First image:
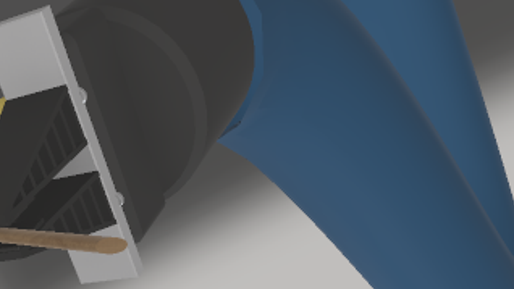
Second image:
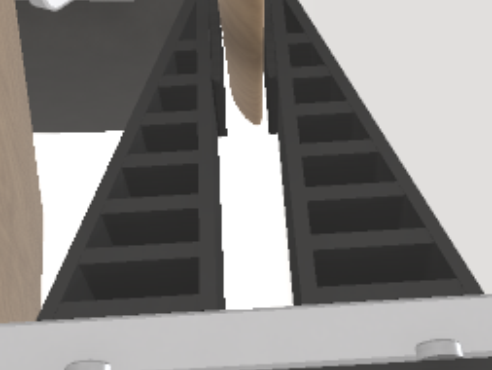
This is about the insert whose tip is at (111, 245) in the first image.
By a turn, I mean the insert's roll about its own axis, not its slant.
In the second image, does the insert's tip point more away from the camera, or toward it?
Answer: away

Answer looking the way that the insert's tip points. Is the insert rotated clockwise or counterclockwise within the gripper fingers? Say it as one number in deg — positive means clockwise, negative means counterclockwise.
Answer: -29
